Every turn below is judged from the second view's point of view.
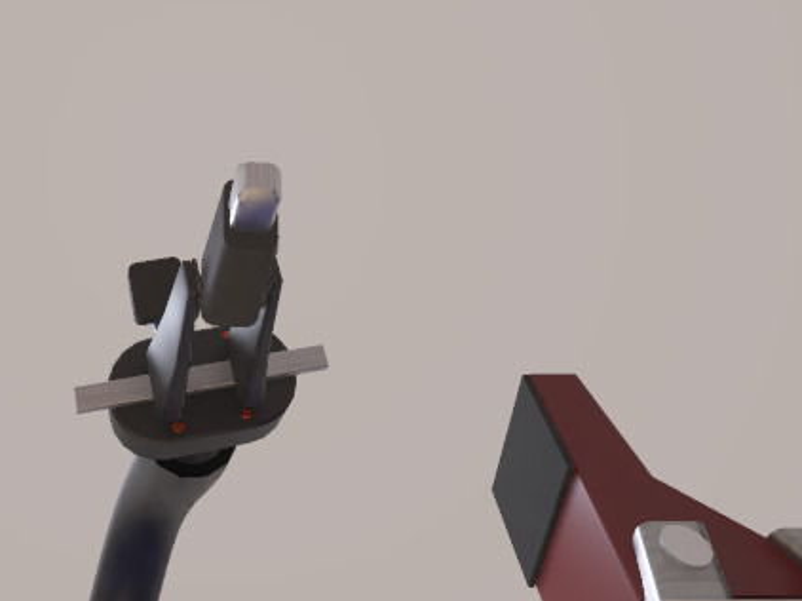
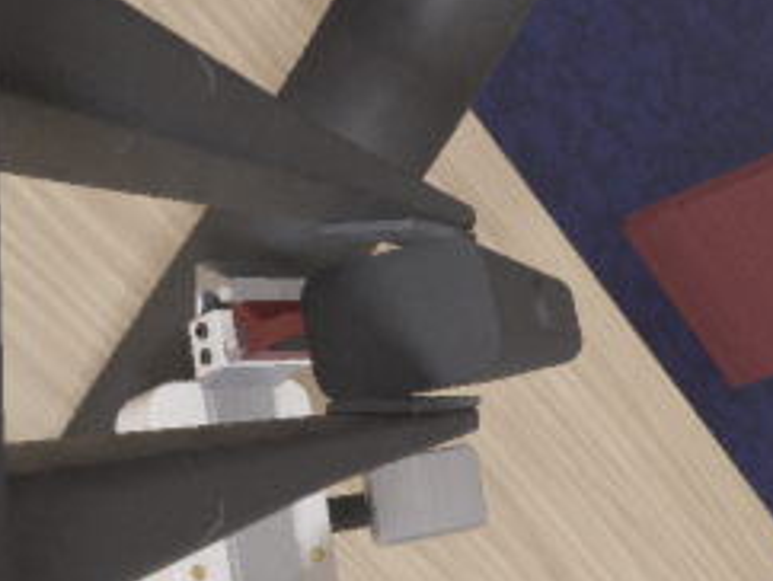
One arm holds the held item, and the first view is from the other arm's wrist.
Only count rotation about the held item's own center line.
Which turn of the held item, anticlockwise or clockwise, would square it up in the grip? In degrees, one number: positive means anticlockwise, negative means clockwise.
-12
